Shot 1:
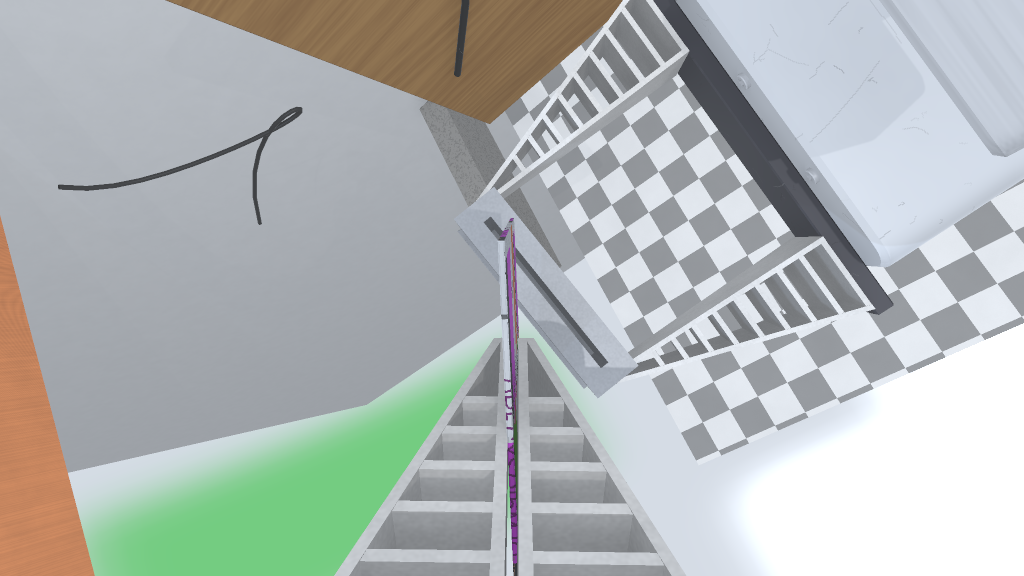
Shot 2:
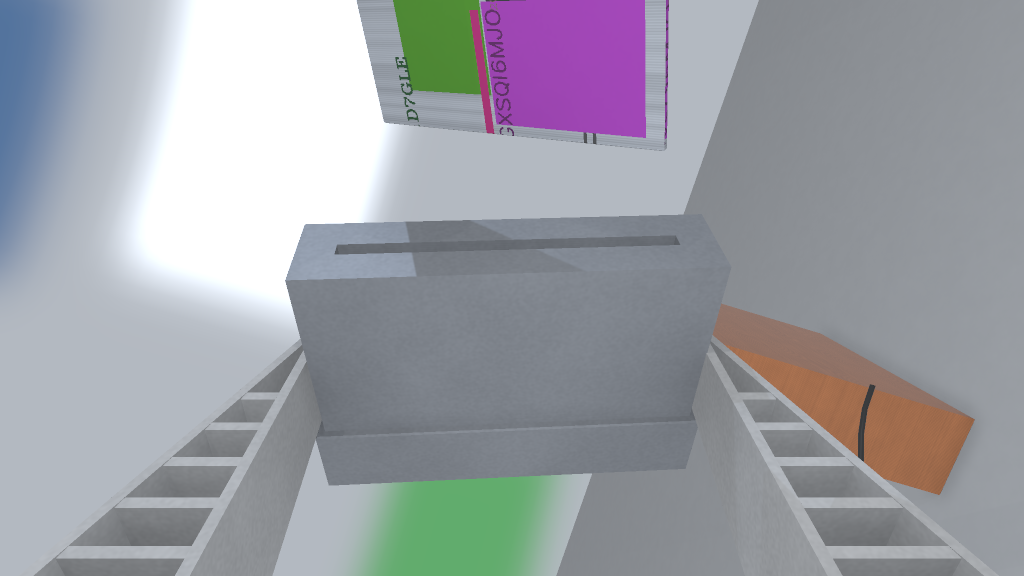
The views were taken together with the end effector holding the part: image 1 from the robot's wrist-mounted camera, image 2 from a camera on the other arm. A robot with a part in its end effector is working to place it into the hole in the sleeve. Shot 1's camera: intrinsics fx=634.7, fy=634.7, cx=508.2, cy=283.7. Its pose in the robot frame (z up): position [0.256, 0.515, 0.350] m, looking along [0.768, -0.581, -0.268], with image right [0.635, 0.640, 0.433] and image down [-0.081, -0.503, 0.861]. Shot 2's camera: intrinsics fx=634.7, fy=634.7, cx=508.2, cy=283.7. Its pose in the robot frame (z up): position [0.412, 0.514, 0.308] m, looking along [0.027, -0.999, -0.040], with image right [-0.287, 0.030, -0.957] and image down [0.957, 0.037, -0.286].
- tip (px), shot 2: (506, 134)
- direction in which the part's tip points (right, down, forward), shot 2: [0.12, 0.84, 0.53]
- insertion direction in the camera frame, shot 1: [0.01, 0.03, 1.00]
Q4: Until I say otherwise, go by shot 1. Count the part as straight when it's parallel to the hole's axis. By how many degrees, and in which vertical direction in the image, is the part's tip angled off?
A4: 10° up
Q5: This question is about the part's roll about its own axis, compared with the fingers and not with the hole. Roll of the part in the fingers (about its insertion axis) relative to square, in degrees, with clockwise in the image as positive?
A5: -3°
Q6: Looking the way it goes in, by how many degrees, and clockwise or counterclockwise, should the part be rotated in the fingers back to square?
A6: It should be rotated 3° clockwise back to square.
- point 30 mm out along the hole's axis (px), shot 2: (511, 59)
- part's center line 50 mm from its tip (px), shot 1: (513, 363)
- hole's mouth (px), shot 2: (509, 244)
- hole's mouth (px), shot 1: (545, 292)
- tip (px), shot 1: (516, 316)
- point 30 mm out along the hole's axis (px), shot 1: (551, 290)
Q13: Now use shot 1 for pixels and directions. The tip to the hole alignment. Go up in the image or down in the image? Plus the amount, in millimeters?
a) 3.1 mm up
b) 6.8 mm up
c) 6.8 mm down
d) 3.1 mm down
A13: b
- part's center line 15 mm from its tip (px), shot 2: (494, 38)
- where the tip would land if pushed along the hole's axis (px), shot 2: (506, 209)
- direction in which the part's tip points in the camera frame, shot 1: [0.02, -0.14, 0.99]
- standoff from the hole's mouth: 14.1 mm
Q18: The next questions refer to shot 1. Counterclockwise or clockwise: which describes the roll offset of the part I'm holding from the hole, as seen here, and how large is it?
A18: Clockwise, 36°.
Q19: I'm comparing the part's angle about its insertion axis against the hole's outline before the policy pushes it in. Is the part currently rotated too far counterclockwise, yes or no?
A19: No.
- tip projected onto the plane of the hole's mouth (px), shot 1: (516, 314)
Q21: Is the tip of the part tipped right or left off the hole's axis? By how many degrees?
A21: right, 1°
